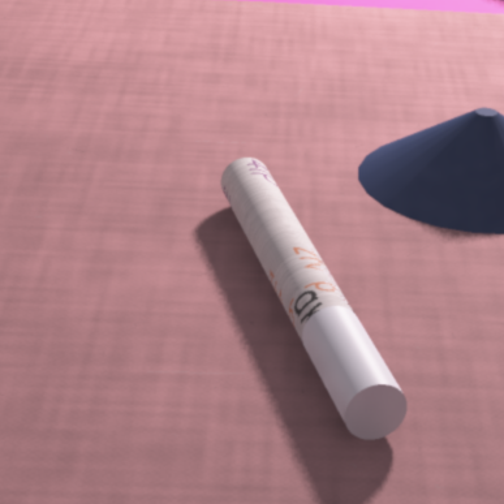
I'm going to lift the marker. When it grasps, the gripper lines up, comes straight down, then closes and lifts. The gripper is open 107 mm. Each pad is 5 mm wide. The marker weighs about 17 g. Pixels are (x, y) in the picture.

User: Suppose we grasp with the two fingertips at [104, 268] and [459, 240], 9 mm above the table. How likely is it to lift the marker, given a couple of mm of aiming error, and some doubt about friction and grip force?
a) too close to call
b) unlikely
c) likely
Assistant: a
